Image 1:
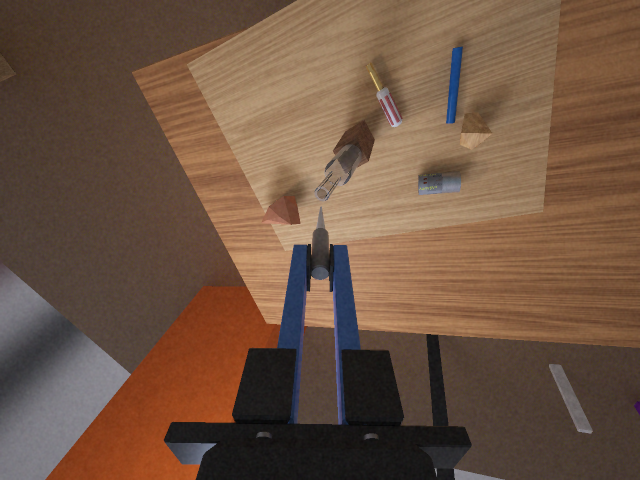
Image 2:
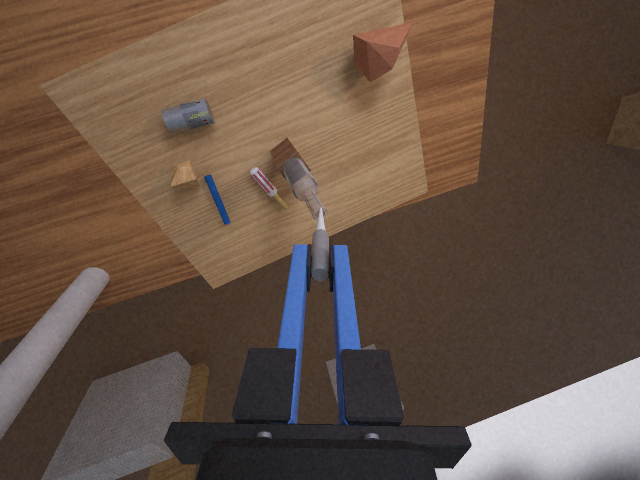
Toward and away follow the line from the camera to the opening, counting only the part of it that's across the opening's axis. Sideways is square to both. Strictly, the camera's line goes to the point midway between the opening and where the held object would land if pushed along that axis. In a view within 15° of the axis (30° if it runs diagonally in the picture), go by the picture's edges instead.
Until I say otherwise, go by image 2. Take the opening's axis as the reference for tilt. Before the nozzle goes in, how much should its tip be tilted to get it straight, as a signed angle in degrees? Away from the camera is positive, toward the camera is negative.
-8°
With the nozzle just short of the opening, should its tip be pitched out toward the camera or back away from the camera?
Out toward the camera
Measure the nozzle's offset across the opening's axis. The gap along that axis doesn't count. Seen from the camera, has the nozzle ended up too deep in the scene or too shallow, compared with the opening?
Too shallow
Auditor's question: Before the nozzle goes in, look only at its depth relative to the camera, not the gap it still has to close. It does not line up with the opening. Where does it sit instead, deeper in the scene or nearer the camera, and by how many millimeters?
Nearer the camera, 9.8 mm
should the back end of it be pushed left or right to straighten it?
right
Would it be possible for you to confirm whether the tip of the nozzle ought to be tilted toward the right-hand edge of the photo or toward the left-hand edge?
It ought to be tilted toward the left-hand edge.
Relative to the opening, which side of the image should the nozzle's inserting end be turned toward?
Left
